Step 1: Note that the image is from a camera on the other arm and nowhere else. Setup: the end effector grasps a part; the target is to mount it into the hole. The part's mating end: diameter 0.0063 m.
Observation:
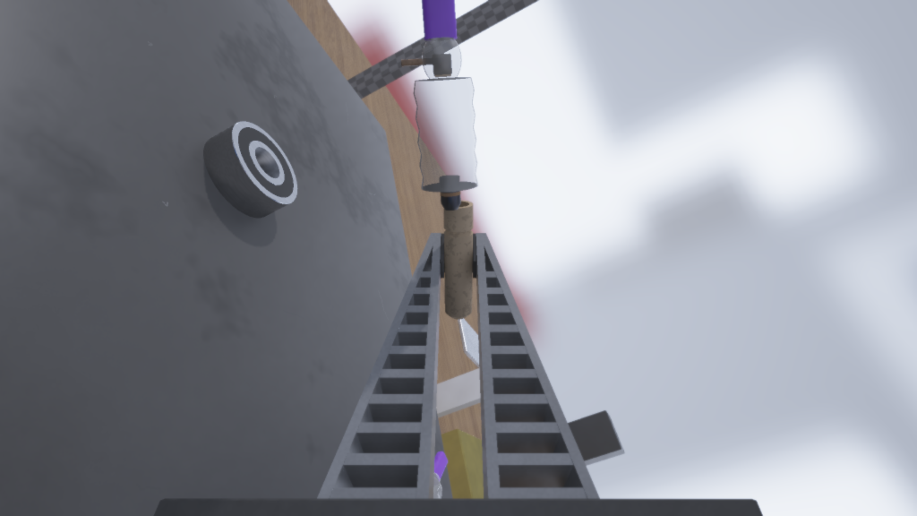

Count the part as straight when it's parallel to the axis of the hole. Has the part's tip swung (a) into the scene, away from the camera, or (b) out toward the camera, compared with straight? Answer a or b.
b
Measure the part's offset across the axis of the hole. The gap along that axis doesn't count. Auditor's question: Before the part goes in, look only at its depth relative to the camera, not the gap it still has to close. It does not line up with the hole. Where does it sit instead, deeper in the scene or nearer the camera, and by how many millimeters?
Nearer the camera, 6.9 mm
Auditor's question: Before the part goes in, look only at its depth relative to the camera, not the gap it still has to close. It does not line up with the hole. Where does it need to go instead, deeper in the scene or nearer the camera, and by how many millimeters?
Deeper in the scene, 6.9 mm
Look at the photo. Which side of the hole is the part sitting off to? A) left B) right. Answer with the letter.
A
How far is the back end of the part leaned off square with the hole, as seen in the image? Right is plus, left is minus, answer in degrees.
-3°
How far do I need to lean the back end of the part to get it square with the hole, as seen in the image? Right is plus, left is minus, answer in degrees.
3°
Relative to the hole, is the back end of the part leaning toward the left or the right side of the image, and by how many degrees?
Toward the left side, 3 degrees
